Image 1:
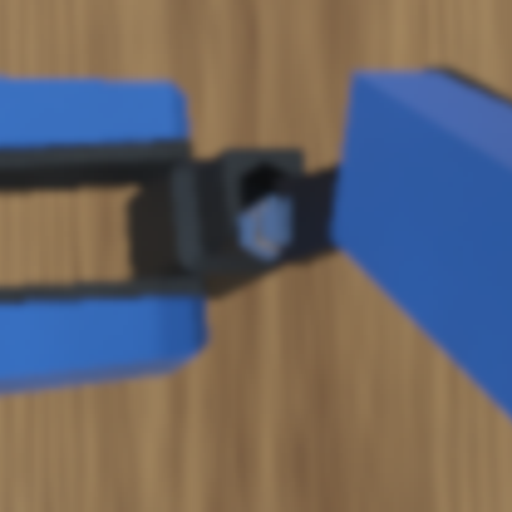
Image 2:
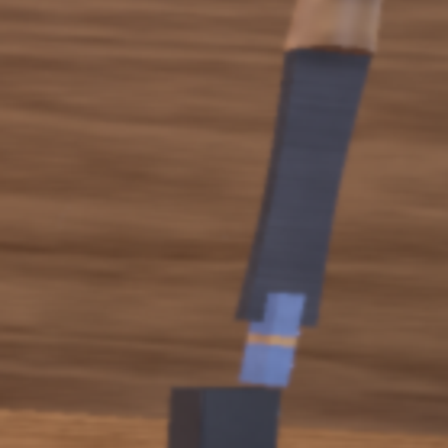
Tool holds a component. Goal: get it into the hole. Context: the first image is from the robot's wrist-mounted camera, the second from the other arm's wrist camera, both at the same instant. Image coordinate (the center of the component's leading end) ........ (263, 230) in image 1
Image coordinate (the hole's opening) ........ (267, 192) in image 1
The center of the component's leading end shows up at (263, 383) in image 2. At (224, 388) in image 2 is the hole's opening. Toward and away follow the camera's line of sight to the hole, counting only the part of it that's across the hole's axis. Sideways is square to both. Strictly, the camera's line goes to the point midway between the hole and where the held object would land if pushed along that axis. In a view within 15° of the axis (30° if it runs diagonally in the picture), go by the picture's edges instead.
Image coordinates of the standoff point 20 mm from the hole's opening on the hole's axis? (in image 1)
(363, 134)
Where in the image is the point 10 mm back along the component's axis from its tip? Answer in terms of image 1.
(306, 217)
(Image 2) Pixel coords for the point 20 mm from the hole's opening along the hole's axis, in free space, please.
(238, 192)
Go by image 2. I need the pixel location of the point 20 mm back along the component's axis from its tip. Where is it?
(301, 187)
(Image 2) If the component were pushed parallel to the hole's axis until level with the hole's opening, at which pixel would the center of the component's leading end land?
(262, 387)
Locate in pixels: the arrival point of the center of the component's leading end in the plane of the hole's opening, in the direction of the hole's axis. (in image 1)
(262, 231)
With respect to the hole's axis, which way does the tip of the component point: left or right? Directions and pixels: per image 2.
Left
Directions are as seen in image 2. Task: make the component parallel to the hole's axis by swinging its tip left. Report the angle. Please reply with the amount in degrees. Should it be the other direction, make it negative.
-6
